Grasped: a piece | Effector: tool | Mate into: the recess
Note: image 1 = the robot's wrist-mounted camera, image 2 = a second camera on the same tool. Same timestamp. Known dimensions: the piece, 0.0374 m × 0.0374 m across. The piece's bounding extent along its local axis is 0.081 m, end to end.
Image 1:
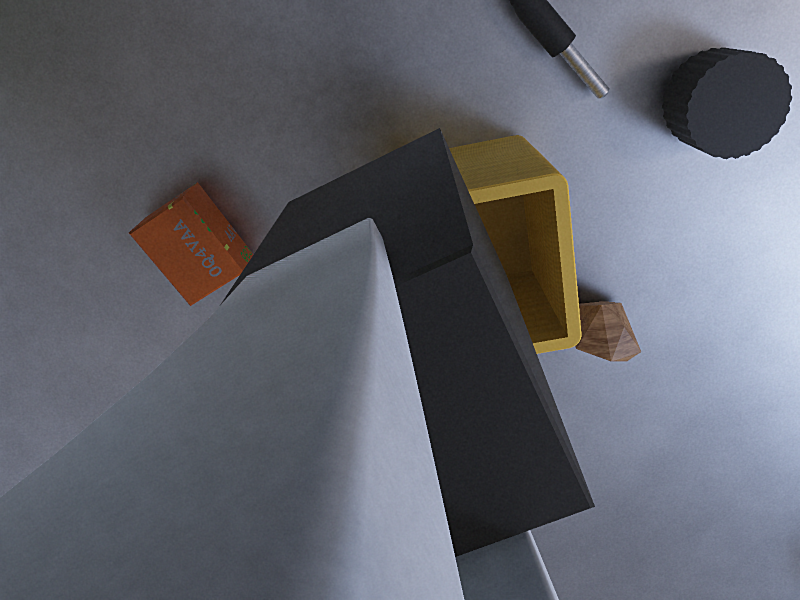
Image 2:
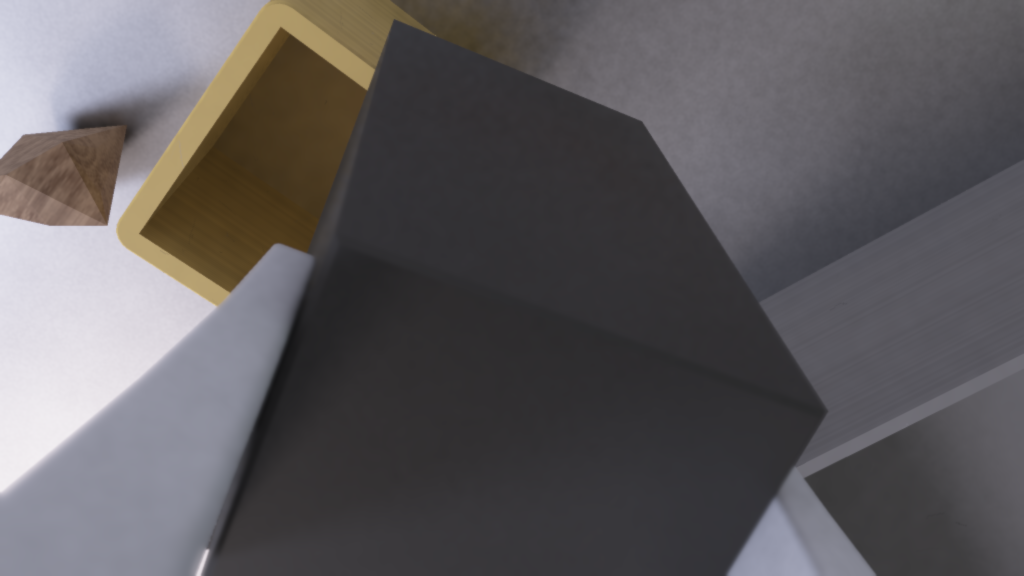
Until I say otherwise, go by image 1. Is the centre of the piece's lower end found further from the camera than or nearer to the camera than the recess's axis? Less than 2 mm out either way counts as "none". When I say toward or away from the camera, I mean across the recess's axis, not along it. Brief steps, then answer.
Image 1: leading end at (399, 238), recess at (481, 281)
Image 2: leading end at (470, 189), recess at (319, 211)
Let g be the gap along the axis, d the offset away from image 1's camera, and s the offset to the right in image 1
s ≈ -16.7 mm
In image 1 it looks -15.3 mm out along the axis: 0.41 g + 0.91 d + 0.12 s = -15.3
In image 2 it looks -11.7 mm out along the axis: 0.38 g - 0.17 d + 0.91 s = -11.7
Solving: g = 2.2 mm, d = -15.6 mm
So: nearer
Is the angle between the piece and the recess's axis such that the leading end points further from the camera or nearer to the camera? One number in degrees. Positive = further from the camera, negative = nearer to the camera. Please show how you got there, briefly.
If it were straight, the piece would be seen about 19° from end-on
It's seen about 18° from end-on
Its tail end leans 19 - 18 = 1° nearer to the camera, so its leading end points further from the camera
So: 1
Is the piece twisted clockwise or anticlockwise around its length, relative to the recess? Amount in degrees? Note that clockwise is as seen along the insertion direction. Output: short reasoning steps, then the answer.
Across its leading end, its midline runs from (330, 270) to (472, 205)
Matched to the recess, that would run from (322, 252) to (478, 224)
So it's rolled about 15° anticlockwise
So: 15 deg anticlockwise
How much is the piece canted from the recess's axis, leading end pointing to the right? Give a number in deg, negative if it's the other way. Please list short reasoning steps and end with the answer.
Leading end at (399, 238)
30 mm back along its center line: (397, 287)
If it were straight, that would be at (402, 290)
The difference has a component of 3.9 px to the left
At about 5.3 px/mm, that's 3.9 / 5.3 = 0.7 mm
Its tail end leans asin(0.7 / 30) = 1° that way, so its leading end points to the right
So: 1
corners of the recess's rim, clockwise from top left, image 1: (386, 220), (553, 188), (568, 337), (416, 363)
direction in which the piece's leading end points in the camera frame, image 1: [0.01, -0.39, 0.92]
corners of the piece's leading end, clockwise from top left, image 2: (396, 23), (636, 122), (535, 334), (310, 254)
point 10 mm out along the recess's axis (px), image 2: (308, 236)
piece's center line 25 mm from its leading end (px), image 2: (474, 254)
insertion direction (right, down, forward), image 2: [-0.02, -0.41, 0.91]
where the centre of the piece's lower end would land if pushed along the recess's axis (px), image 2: (470, 184)
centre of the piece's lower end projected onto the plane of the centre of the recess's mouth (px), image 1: (399, 235)
